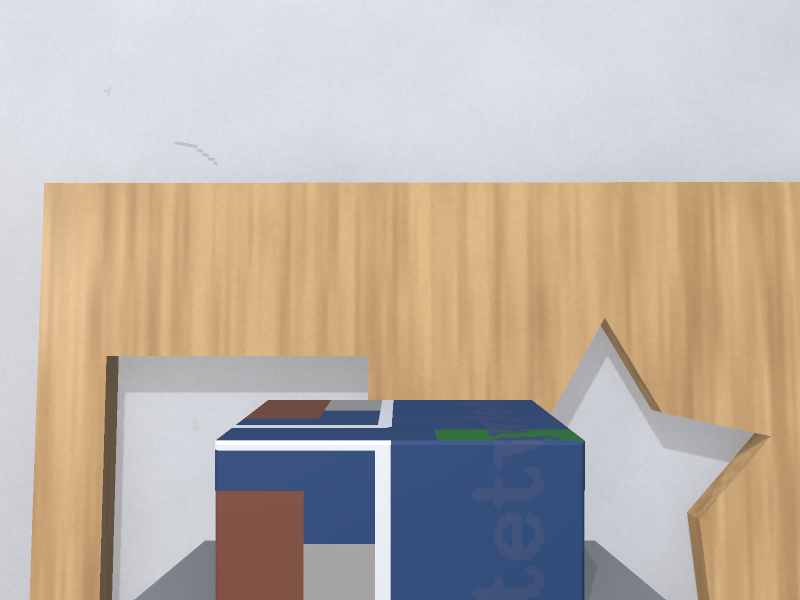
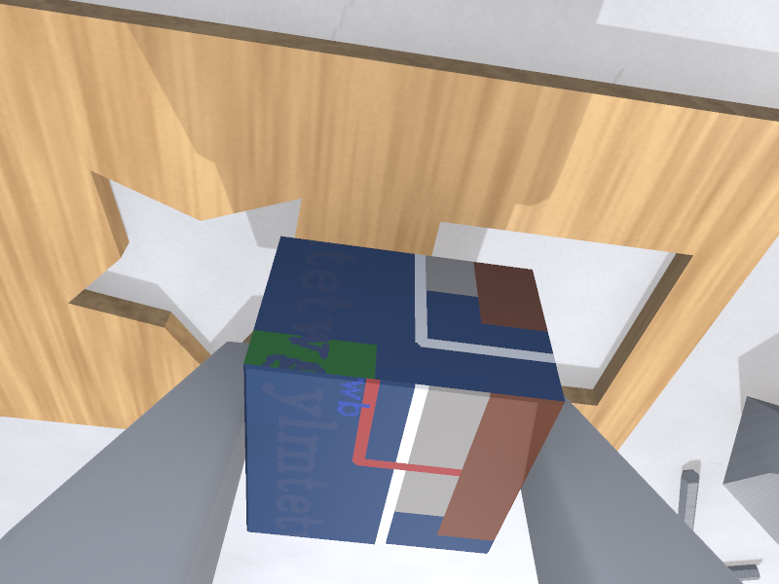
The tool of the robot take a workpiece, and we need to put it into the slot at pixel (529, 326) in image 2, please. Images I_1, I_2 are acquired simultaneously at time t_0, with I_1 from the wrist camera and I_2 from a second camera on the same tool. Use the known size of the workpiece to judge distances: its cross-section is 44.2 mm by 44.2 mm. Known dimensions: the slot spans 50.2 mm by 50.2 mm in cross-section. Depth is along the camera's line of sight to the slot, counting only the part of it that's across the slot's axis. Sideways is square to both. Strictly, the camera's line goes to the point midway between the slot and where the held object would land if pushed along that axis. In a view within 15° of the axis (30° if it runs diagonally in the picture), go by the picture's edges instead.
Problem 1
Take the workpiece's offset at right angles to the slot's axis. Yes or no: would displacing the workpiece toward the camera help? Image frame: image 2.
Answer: No
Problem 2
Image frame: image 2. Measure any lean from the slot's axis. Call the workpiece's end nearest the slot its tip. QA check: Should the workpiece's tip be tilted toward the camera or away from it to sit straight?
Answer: The tip should be tilted 4° toward the camera.
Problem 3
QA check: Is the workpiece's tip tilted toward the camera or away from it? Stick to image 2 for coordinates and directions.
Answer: The tip is tilted 4° away from the camera.
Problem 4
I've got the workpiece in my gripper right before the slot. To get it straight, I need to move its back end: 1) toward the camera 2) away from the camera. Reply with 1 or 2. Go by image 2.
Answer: 2
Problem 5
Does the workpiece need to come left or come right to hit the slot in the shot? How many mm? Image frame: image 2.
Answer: Right, 29.0 mm
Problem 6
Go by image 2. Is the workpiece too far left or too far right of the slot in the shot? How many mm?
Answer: Left, 29.0 mm
